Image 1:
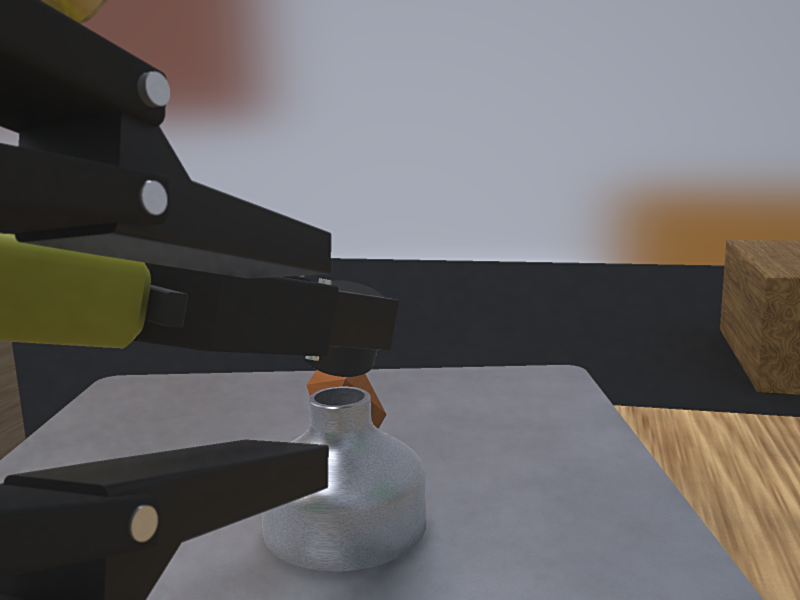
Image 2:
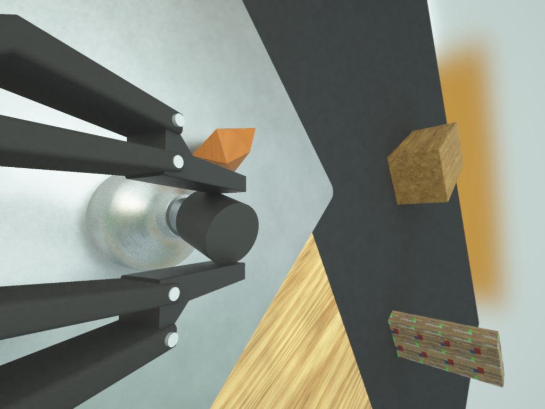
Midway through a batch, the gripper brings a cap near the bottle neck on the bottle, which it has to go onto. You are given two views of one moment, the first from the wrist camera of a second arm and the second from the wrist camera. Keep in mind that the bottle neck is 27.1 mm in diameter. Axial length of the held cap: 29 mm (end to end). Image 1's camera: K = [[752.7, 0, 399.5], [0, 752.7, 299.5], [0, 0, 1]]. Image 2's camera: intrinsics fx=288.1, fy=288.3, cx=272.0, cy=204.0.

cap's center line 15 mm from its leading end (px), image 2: (218, 225)
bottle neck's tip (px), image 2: (186, 216)
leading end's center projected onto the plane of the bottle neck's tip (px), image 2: (185, 217)
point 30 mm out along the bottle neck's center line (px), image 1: (336, 330)

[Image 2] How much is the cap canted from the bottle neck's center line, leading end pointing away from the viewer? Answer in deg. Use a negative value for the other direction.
1
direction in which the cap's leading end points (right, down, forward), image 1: [-0.20, 0.88, 0.42]
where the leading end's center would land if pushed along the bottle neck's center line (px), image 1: (339, 397)
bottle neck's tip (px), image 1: (339, 396)
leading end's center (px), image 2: (202, 217)
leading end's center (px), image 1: (337, 356)
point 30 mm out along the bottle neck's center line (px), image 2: (216, 214)
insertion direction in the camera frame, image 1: [0.02, 0.98, 0.22]
